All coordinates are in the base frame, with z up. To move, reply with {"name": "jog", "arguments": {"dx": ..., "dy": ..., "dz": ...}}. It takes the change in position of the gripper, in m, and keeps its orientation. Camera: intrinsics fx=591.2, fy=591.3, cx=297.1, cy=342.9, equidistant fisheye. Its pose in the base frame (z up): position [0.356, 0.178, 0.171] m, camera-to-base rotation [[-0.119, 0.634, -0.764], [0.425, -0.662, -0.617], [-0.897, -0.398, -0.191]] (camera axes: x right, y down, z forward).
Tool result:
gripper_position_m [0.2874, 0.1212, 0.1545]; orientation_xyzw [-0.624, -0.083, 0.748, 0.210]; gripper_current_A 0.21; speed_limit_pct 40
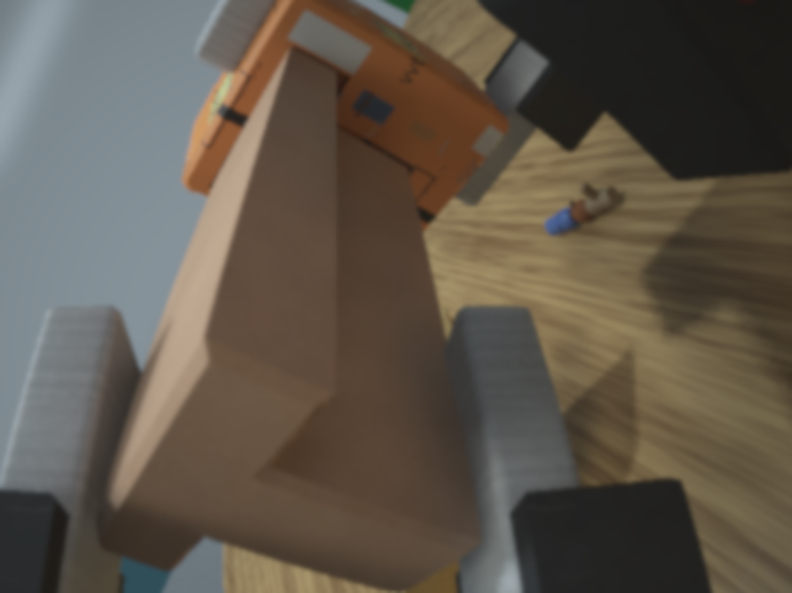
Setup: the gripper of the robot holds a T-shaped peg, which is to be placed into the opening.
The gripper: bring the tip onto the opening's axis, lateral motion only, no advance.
{"name": "jog", "arguments": {"dx": -0.0004, "dy": -0.0022, "dz": -0.0019}}
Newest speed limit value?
40%
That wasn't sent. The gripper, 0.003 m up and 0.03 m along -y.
{"name": "jog", "arguments": {"dx": 0.0000, "dy": -0.0300, "dz": 0.0030}}
